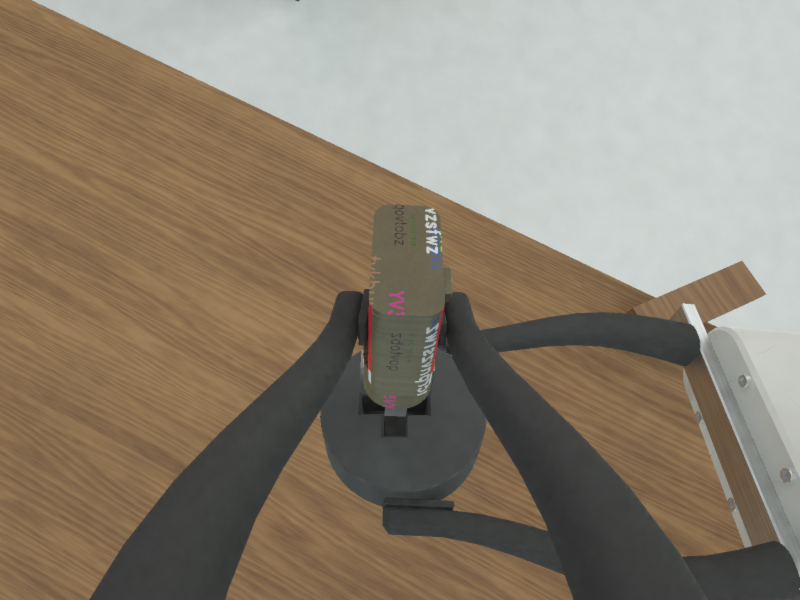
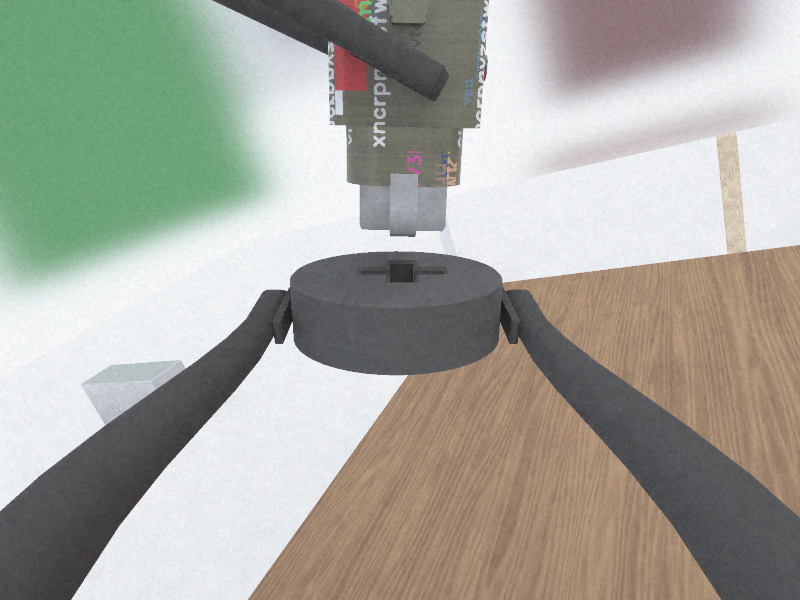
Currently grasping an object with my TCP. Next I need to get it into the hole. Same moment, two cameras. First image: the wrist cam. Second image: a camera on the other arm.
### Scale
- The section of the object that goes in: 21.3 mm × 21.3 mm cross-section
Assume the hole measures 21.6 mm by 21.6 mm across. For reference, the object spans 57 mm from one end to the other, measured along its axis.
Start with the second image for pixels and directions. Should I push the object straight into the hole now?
Yes. It's lined up and straight, so guide it straight in.
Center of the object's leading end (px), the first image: (395, 386)
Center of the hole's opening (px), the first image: (394, 403)
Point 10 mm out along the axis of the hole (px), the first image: (395, 388)
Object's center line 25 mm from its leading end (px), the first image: (399, 338)
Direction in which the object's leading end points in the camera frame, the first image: [-0.05, 0.64, 0.76]
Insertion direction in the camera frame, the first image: [-0.02, 0.63, 0.78]
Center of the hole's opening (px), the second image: (402, 270)
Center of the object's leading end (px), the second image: (402, 228)
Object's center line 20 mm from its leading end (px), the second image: (404, 146)
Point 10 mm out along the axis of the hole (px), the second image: (402, 232)
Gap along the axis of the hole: 11 mm
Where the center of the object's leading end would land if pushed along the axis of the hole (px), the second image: (402, 270)
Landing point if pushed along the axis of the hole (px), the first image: (395, 403)
